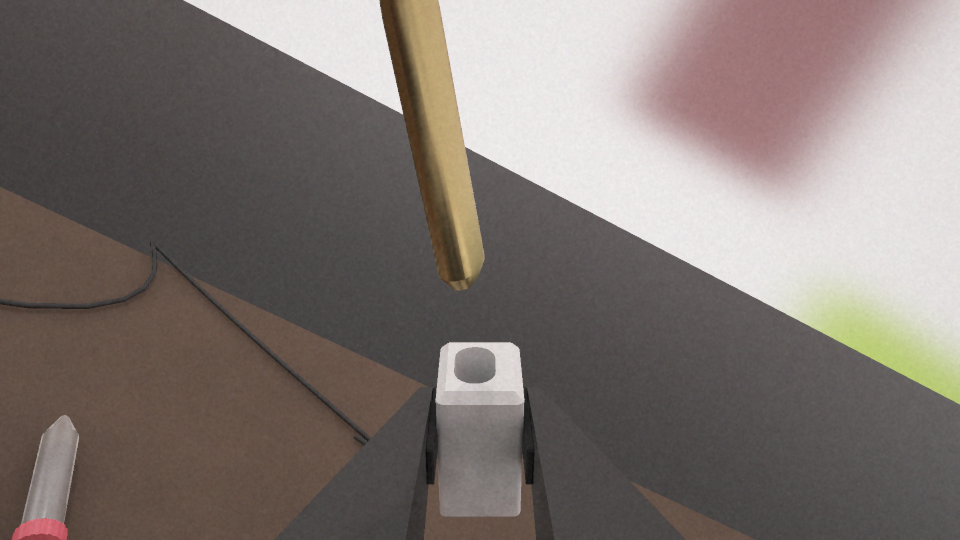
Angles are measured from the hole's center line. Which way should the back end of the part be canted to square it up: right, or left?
It should be canted right.
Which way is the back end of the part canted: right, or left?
It's canted left.
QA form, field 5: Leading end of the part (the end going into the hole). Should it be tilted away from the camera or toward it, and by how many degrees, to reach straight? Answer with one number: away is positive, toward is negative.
-2.6°
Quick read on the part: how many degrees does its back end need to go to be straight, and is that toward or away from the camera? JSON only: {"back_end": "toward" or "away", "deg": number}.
{"back_end": "away", "deg": 2.6}
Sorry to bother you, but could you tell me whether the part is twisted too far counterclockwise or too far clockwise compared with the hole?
Clockwise
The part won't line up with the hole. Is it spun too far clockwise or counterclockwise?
It's spun 24.3° too far clockwise.
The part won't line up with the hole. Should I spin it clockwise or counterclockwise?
Spin it 24.3° counterclockwise.
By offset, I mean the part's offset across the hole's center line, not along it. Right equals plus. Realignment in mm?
2.2 mm
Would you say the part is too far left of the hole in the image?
Yes
